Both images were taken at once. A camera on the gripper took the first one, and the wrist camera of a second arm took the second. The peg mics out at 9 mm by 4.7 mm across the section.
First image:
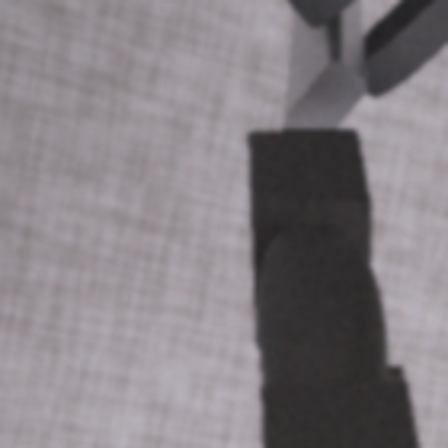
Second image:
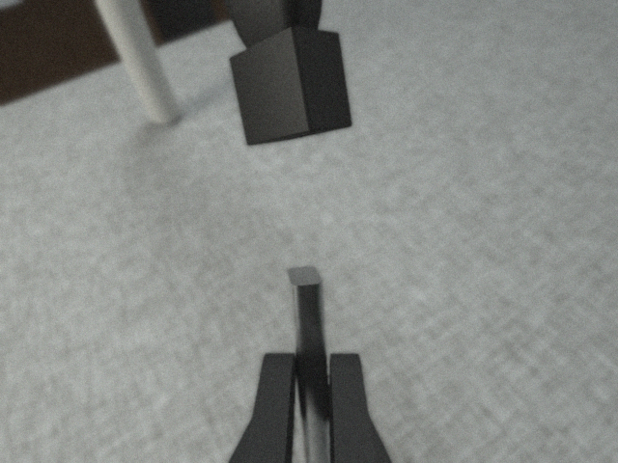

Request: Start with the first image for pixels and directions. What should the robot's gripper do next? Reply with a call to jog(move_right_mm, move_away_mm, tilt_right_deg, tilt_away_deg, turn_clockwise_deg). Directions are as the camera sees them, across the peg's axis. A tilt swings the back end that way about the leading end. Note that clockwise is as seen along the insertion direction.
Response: jog(1.5, -0.9, -5, -5, 39)
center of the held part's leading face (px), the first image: (303, 200)
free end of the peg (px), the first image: (324, 106)
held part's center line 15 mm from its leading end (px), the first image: (314, 298)
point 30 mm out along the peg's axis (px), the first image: (320, 241)
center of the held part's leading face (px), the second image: (298, 137)
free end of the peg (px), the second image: (304, 275)
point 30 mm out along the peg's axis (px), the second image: (290, 63)
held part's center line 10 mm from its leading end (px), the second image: (285, 64)
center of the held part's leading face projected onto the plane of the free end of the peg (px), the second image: (306, 271)
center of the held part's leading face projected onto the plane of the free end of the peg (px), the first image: (308, 114)
